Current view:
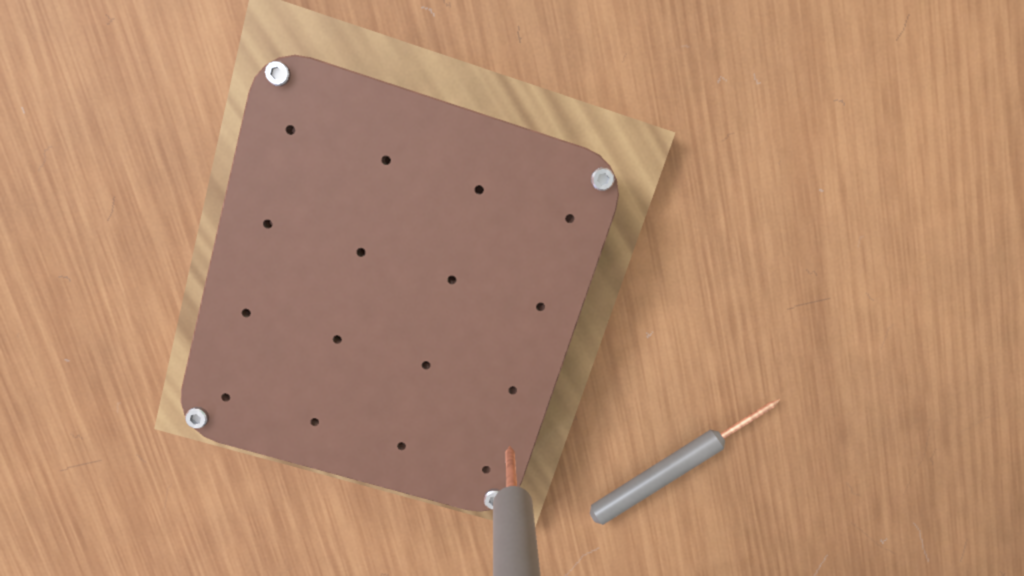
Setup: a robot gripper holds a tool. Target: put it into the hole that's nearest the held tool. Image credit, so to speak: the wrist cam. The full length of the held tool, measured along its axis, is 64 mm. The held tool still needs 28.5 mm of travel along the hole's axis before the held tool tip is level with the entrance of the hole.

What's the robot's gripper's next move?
Shift the tool 1.5 mm right and 0.8 mm to the near side. Then push it straight in.
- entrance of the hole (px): (512, 390)
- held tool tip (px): (509, 446)
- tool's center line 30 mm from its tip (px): (514, 536)
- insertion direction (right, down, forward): [-0.03, -0.20, 0.98]
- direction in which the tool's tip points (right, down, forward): [-0.03, -0.20, 0.98]
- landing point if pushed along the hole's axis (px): (506, 393)
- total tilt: 0 degrees
